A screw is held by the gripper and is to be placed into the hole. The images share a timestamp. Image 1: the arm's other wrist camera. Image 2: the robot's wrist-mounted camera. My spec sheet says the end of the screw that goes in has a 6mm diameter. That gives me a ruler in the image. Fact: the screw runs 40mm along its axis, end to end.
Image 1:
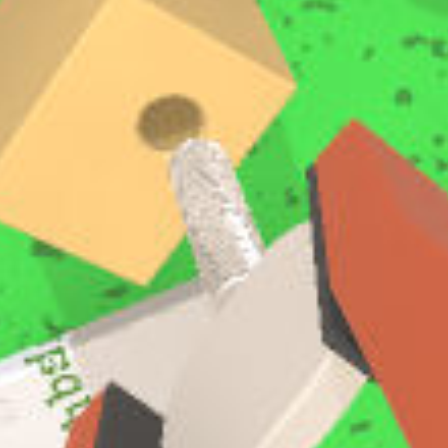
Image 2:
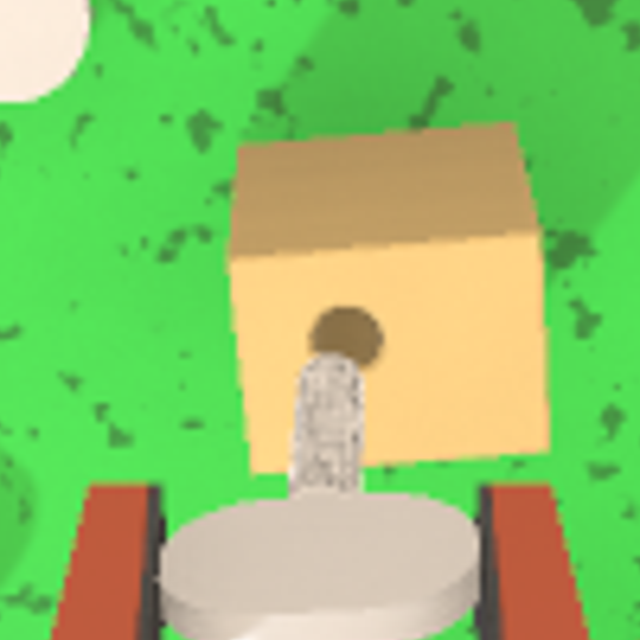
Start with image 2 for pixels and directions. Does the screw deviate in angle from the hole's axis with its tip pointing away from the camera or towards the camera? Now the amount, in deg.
2° towards
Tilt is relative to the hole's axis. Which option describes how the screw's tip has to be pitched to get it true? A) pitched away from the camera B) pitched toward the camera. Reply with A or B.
A
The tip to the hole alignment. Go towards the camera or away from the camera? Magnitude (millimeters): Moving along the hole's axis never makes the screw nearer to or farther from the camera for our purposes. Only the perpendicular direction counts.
0.1 mm away
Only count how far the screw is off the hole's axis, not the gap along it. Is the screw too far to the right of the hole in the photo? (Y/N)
N
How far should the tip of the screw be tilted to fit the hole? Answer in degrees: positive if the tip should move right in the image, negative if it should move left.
-2°
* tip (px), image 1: (198, 164)
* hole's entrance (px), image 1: (171, 127)
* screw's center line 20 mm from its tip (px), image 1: (239, 280)
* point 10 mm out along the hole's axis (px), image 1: (188, 179)
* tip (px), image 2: (331, 383)
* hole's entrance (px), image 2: (347, 341)
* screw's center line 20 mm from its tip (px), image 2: (324, 495)
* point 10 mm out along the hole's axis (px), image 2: (348, 387)
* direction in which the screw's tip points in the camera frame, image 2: [0.03, -0.50, 0.87]
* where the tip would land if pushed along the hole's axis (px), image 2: (330, 340)
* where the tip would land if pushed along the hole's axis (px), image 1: (182, 116)
